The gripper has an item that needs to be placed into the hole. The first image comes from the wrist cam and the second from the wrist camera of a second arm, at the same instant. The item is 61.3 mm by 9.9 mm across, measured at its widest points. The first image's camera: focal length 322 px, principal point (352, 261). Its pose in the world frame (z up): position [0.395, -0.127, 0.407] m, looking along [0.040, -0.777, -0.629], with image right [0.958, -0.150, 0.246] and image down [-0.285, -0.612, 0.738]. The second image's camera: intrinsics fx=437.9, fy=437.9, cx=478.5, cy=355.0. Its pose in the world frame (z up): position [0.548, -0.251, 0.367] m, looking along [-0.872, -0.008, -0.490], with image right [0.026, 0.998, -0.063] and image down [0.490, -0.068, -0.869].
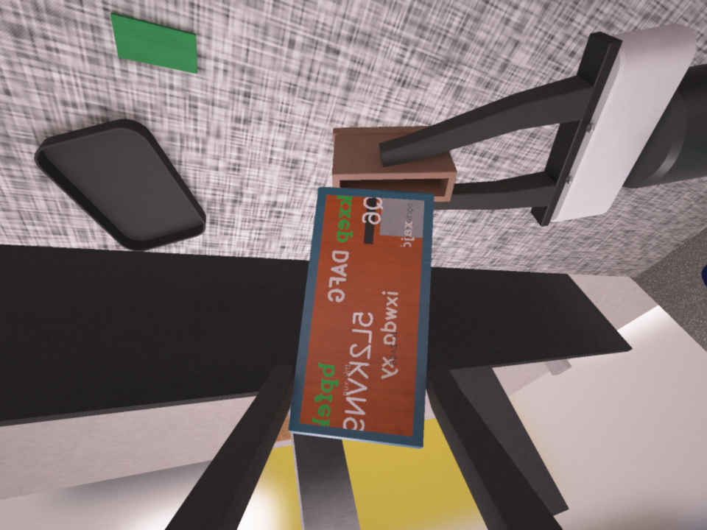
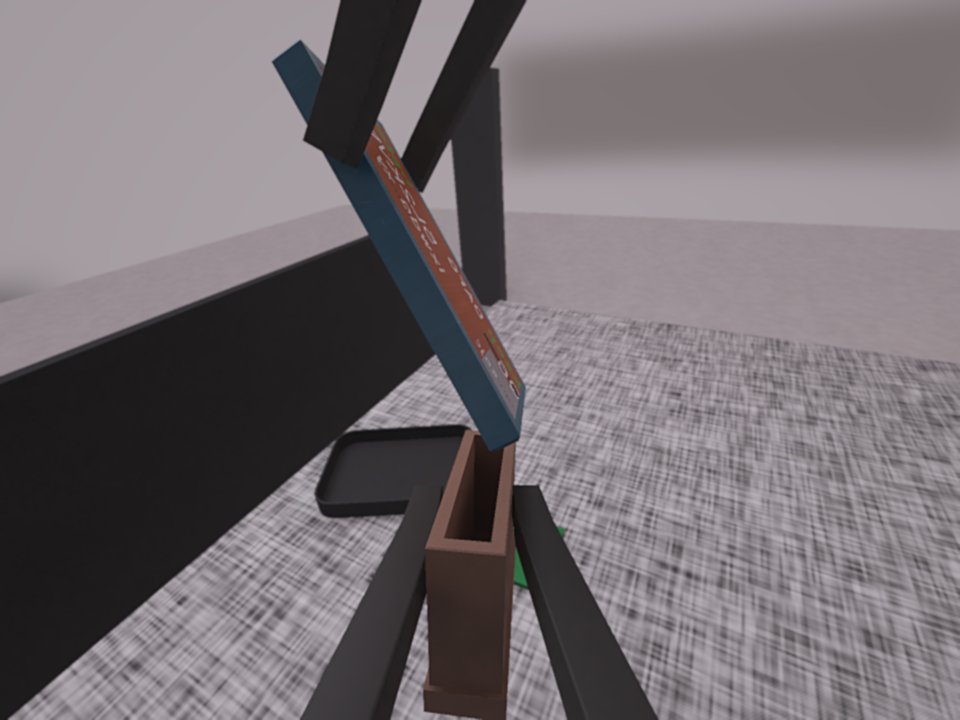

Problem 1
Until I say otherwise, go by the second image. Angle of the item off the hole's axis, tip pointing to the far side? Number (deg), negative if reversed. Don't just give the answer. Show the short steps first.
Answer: If it were straight, the item would be seen about 67° from end-on
It's seen about 77° from end-on
Its back end leans 77 - 67 = 10° to the far side, so its tip points to the near side
So: -10

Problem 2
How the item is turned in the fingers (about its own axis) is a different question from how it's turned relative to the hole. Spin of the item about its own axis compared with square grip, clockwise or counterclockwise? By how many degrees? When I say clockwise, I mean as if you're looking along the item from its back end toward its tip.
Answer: Counterclockwise, 3°

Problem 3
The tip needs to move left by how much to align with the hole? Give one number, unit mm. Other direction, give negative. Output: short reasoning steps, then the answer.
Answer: Tip at (513, 416), hole at (481, 477)
Gap along the axis ≈ 17.8 mm
Pushed straight in, it lands at (511, 461)
Its miss has a component of 30.3 px right
Scale that way ≈ 2.85 px/mm
Offset = 30.3 / 2.85 = 10.6 mm
So: 10.6

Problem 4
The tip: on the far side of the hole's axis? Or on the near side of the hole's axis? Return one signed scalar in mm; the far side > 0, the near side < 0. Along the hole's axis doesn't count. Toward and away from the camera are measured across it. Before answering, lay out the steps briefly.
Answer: The second image: tip at (513, 416), hole at (481, 477)
The first image: tip at (375, 192), hole at (393, 188)
Let g be the gap along the axis, d the offset away from the second image's camera, and s the offset to the right in the second image
s ≈ 10.6 mm
In the second image it looks 20.8 mm out along the axis: 0.86 g + 0.51 d - 0.02 s = 20.8
In the first image it looks -9.7 mm across the axis (right is positive): -0.99 d + 0.12 s = -9.7
Solving: g = 17.9 mm, d = 11.1 mm
So: 11.1

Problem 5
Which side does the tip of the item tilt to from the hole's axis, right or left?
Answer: Right

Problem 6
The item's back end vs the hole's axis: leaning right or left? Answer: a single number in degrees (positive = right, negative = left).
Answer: -30

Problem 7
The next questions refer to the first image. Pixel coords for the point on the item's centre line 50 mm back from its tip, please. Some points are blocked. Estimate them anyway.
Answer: (367, 283)

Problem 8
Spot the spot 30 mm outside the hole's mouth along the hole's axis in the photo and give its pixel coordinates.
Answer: (397, 220)

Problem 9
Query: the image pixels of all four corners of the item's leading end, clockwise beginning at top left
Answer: (321, 186), (431, 193), (429, 198), (323, 192)

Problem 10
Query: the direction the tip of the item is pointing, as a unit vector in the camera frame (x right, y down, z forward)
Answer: [0.09, -0.97, 0.21]

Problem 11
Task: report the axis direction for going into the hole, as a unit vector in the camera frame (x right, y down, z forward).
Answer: [0.00, -0.74, 0.68]

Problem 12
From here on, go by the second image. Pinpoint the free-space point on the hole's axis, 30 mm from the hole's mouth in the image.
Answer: (481, 394)

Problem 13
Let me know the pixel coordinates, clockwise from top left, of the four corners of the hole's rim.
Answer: (474, 434), (505, 436), (491, 542), (443, 538)

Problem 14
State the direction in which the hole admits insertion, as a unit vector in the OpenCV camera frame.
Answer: [-0.01, 0.96, 0.27]

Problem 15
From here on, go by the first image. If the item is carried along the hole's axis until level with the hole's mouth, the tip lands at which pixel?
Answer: (374, 174)
